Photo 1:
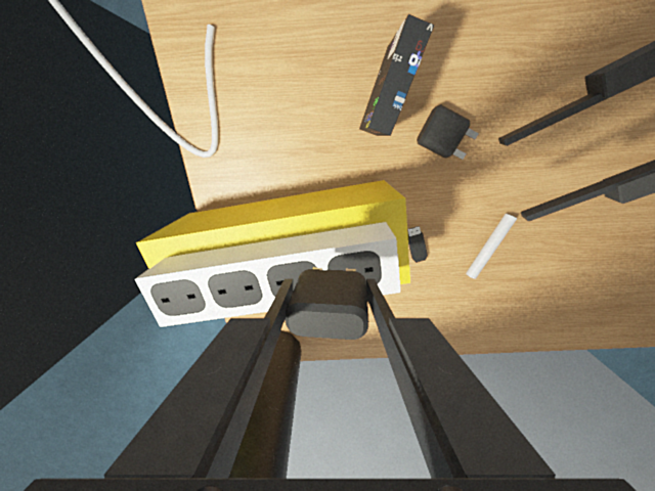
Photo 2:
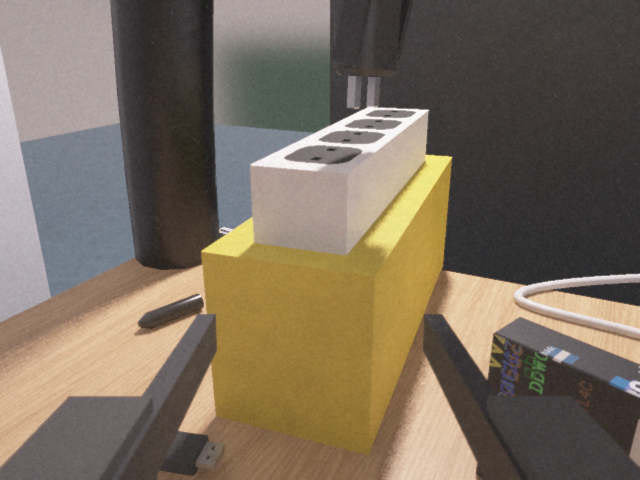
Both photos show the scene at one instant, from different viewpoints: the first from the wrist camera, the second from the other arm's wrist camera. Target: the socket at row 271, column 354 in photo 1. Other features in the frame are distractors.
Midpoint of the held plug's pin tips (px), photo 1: [334, 270]
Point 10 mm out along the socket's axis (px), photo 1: [356, 278]
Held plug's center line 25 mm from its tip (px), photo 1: [331, 291]
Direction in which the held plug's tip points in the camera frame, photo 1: [0.09, -0.39, 0.92]
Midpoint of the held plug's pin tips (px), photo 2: [363, 107]
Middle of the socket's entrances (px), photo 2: [324, 153]
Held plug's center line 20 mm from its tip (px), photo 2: [365, 65]
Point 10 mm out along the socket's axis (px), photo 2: [324, 133]
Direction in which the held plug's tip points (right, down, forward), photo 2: [-0.04, 0.96, 0.28]
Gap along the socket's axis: 21 mm
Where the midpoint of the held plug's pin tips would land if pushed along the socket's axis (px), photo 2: [362, 150]
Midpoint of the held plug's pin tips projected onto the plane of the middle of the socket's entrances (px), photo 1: [333, 256]
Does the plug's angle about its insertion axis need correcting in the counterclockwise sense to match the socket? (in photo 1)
Yes.
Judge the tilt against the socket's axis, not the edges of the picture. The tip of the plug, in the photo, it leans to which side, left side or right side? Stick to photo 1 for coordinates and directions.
right
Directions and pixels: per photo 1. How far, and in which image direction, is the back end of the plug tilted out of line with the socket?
5° to the left
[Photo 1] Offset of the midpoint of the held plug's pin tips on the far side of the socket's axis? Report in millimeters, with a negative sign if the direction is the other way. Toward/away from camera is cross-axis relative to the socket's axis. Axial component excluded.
-15
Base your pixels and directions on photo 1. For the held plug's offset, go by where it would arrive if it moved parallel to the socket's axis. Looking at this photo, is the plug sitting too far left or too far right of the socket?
It's sitting too far left.
